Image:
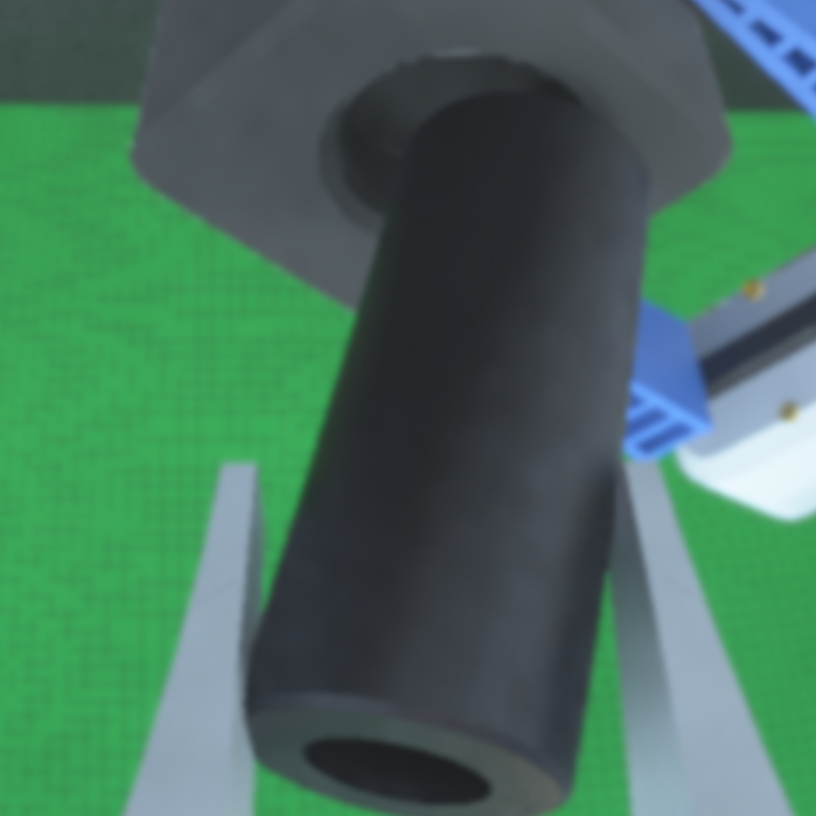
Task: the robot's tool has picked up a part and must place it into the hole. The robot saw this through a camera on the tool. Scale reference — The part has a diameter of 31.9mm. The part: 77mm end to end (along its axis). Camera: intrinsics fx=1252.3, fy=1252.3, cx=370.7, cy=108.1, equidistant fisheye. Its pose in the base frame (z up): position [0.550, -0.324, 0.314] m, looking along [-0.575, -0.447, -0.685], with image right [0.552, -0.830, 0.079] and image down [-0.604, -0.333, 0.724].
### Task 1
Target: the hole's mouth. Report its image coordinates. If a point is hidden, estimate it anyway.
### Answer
[458, 160]
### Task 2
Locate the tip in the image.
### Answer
[526, 187]
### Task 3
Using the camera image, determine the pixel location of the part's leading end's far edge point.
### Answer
[530, 271]
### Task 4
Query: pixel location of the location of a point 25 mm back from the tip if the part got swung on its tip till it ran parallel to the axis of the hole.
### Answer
[543, 344]
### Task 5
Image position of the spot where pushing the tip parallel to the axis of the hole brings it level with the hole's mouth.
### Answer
[522, 160]
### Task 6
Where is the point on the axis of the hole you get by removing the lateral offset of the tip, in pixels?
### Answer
[460, 186]
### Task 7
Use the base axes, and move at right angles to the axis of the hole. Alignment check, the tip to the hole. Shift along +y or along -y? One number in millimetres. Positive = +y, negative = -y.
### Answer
7.0
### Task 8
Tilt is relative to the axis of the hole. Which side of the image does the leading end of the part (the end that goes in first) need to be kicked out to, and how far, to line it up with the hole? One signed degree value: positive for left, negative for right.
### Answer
13°
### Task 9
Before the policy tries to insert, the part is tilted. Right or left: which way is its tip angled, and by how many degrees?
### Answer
Right, 13 degrees
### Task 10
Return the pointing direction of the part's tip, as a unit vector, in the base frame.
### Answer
[0.10, -0.30, -0.95]
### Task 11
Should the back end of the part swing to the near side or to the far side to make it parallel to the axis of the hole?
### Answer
Far side
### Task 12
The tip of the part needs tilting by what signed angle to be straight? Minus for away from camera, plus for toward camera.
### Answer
+2°
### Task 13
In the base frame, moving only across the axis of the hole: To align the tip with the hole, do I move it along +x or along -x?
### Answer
-x
